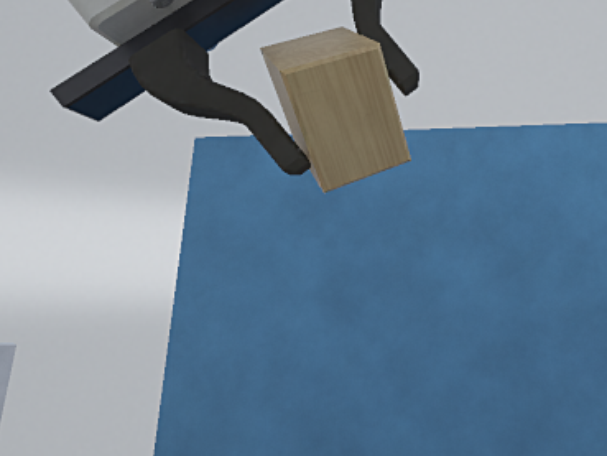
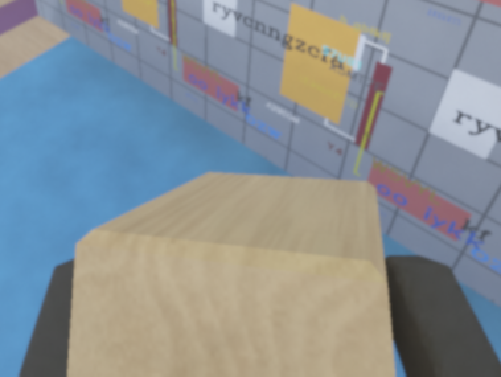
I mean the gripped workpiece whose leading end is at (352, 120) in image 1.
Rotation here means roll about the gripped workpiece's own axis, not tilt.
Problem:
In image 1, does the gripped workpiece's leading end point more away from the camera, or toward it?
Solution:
toward
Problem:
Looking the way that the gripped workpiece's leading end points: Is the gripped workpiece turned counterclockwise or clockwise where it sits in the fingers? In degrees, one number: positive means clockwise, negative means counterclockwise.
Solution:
-19
